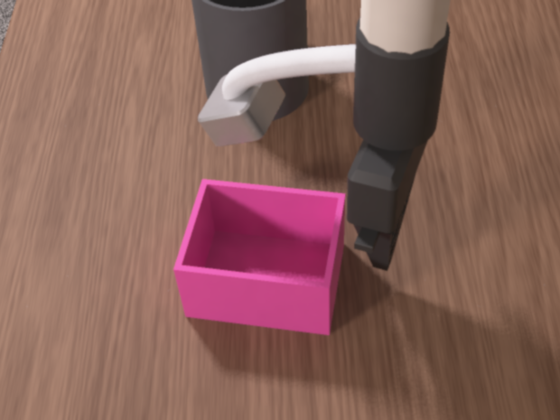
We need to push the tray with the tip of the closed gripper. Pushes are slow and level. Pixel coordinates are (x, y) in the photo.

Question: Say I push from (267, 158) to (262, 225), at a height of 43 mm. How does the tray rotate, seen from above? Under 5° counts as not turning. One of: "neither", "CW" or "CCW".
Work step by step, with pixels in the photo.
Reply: In the photo, it goes mostly down.
The center of mass is at (265, 260). Projected to the push's height, it's at (263, 240).
The push's line passes through the center of mass.
Pushing down, through the center of mass, slides it with almost no turn.
Answer: neither
